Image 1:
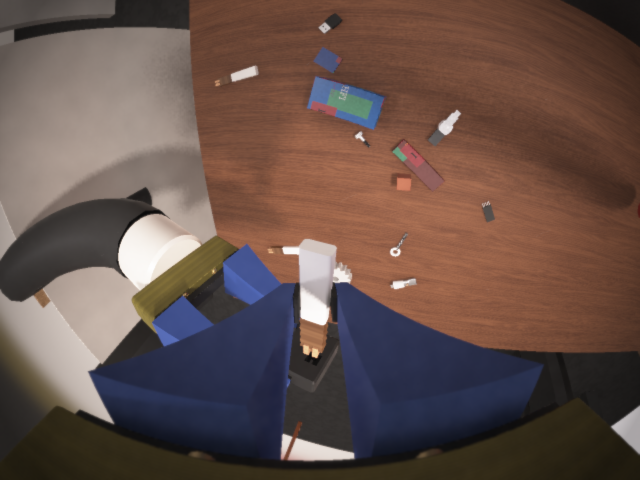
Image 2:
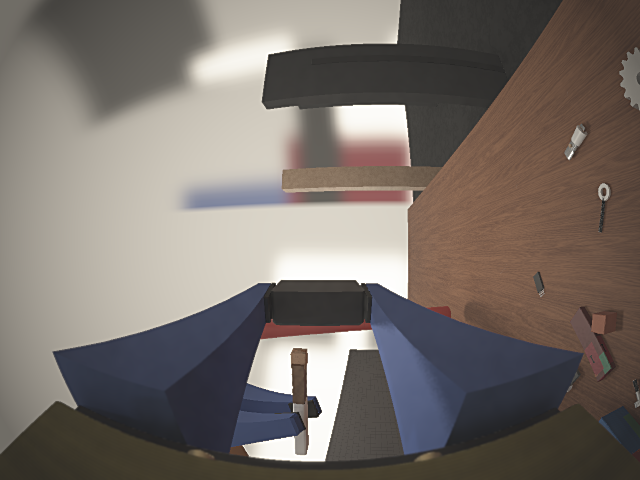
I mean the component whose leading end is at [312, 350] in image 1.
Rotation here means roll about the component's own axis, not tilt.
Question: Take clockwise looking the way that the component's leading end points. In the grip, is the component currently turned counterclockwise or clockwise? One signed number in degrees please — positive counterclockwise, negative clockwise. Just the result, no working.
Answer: -22.4

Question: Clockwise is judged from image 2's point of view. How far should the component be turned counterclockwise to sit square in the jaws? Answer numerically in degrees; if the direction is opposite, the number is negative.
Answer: -22.4
